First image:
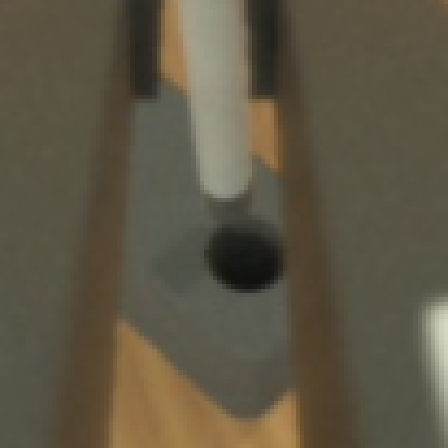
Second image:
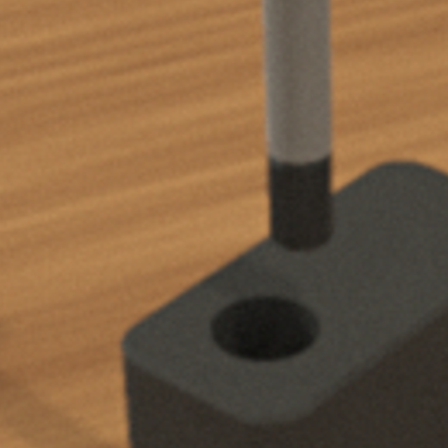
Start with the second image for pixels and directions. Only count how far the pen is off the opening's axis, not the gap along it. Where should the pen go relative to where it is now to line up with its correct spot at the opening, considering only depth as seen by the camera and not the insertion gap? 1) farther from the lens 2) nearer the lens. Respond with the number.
2
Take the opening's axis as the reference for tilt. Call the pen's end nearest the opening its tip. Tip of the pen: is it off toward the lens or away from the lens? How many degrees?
Toward the lens, 3°
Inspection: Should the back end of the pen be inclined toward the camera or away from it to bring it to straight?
The back end should be inclined 3° toward the camera.
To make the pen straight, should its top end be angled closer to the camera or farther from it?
It should be angled closer to the camera.
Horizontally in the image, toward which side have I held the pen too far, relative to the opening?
The right.
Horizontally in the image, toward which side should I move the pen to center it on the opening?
The left.
